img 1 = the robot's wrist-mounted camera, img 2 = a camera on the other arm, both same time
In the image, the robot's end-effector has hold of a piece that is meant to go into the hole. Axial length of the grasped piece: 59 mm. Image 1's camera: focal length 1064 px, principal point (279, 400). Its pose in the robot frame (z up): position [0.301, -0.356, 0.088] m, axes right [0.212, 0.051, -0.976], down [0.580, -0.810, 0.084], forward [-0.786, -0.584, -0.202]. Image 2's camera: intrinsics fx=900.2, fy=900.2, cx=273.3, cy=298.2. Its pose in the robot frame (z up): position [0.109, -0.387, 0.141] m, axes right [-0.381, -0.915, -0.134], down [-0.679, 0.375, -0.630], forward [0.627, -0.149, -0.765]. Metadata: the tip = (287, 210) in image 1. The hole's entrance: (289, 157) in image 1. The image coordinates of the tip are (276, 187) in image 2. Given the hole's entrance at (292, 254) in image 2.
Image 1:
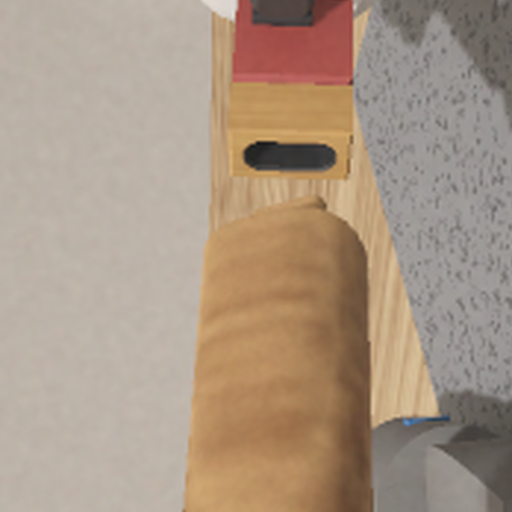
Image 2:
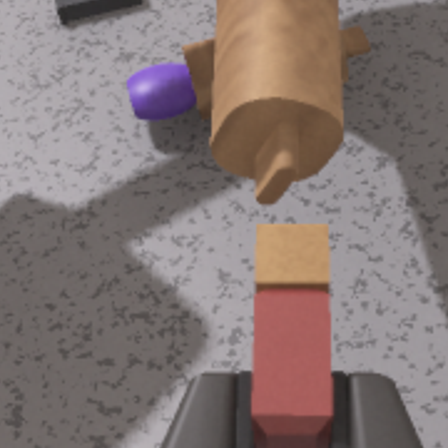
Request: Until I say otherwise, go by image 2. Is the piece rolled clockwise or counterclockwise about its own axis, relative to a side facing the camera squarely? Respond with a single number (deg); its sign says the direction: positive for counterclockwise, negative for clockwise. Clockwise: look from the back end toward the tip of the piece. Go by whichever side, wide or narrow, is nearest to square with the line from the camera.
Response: +24
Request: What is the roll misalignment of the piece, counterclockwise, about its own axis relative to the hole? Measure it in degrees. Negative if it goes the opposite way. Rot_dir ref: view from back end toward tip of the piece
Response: +25
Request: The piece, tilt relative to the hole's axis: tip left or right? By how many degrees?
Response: Right, 1°
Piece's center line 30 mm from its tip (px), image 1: (280, 437)
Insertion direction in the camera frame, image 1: [0.03, -0.87, 0.50]
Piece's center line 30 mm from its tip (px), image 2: (276, 16)
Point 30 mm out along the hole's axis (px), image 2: (292, 69)
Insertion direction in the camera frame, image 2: [-0.01, 0.89, -0.47]
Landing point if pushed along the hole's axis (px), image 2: (275, 254)
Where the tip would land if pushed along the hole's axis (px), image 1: (289, 145)
